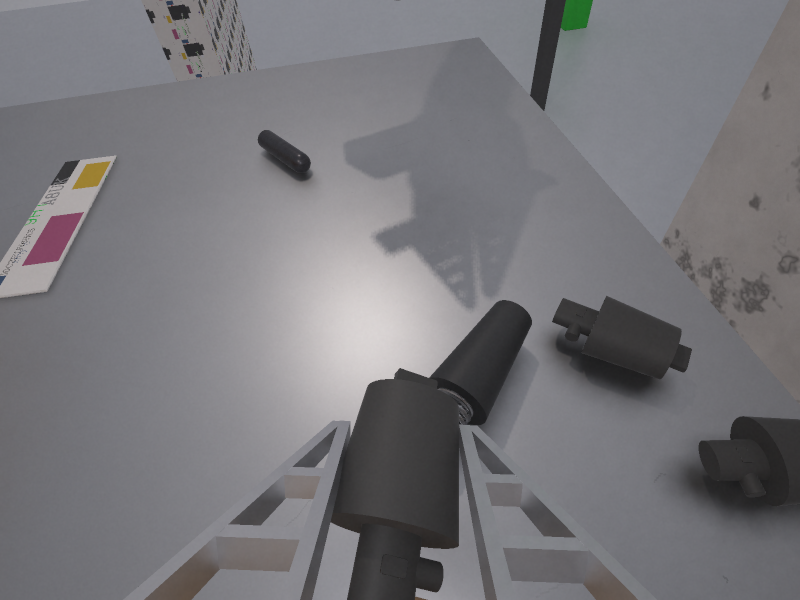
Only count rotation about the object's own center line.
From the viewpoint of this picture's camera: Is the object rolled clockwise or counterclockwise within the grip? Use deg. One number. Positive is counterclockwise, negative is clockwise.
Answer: -22
